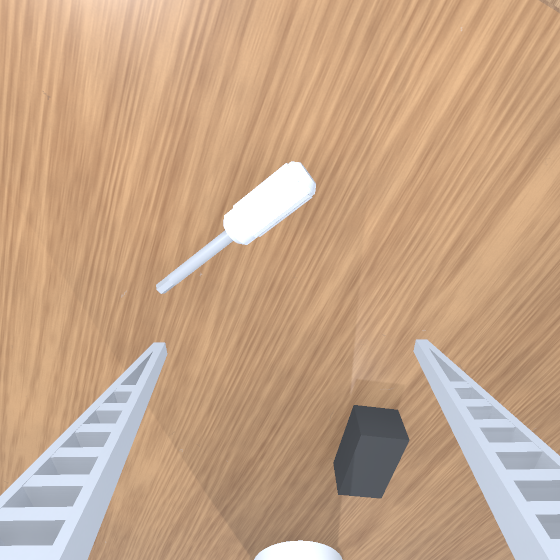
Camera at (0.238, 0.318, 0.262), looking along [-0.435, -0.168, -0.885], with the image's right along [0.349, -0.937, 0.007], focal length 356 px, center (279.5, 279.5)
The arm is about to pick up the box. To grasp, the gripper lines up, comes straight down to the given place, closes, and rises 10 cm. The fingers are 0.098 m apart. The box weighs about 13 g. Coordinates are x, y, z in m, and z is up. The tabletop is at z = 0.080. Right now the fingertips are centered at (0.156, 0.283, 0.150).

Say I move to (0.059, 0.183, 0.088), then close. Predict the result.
It's held firmly, and lifts cleanly.

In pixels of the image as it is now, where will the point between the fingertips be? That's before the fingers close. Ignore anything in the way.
(369, 433)

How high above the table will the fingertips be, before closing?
0.008 m

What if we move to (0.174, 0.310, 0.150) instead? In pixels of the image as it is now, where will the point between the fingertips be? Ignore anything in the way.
(238, 288)

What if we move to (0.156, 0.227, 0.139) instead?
(404, 365)
